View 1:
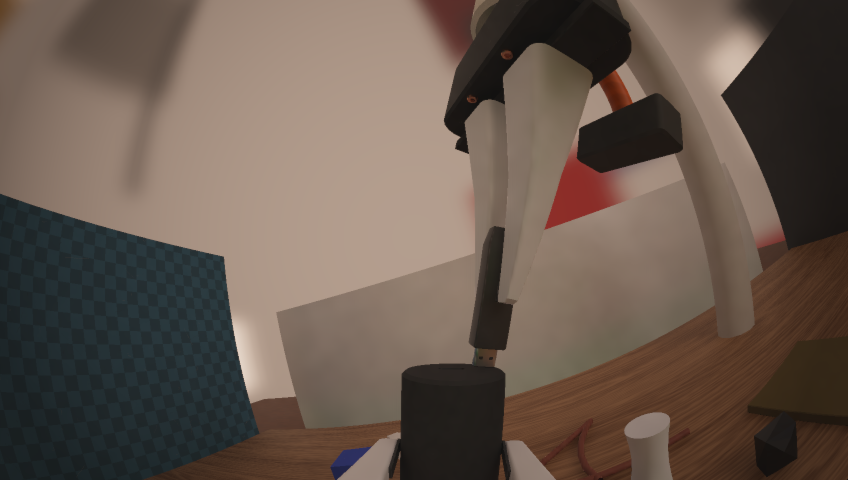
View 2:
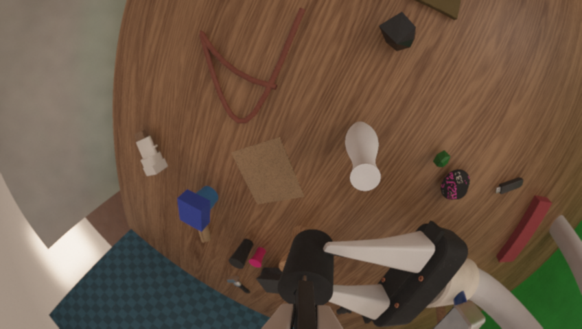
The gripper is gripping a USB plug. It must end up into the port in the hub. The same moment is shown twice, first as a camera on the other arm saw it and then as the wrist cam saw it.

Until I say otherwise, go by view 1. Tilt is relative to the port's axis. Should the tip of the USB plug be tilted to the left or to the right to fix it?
The tip should be tilted to the right.
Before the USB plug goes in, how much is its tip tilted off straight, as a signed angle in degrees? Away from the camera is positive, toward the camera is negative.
+5°
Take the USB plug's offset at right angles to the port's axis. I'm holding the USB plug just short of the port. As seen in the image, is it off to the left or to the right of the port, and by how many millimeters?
To the right, 10.9 mm
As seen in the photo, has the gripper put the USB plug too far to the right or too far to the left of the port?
It has put it too far to the right.
